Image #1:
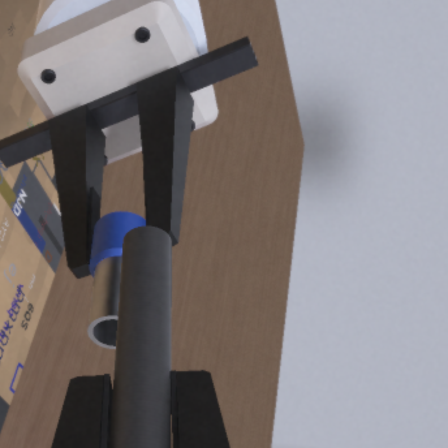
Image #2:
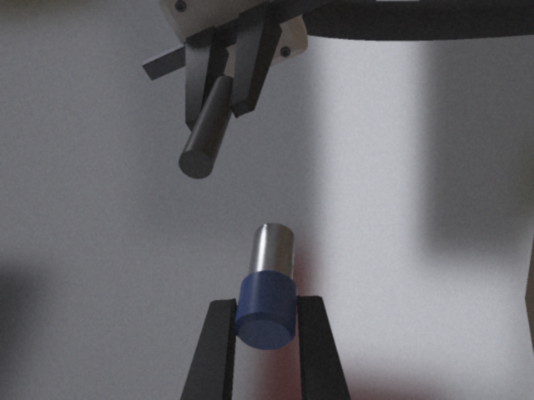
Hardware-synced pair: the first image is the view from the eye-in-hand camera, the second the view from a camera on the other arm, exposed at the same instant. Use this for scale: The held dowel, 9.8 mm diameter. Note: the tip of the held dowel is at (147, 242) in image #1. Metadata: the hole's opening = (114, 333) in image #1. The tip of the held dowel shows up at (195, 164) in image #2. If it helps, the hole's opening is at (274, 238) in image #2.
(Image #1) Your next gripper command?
Tilt the held dowel's rear end 2° to the near side, pivoting on its tip. Move the held dowel 6 mm left and 33 mm to the far side. Then push it straight in.
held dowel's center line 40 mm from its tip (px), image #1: (140, 426)
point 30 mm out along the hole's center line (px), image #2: (280, 179)
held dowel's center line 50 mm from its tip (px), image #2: (225, 90)
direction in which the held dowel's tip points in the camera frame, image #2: [-0.10, 0.60, -0.79]
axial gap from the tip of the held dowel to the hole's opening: 2 mm
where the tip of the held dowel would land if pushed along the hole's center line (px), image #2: (194, 169)
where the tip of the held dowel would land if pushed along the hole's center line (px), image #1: (147, 234)

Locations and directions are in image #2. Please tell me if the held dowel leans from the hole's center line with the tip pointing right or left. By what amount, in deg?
left, 1°
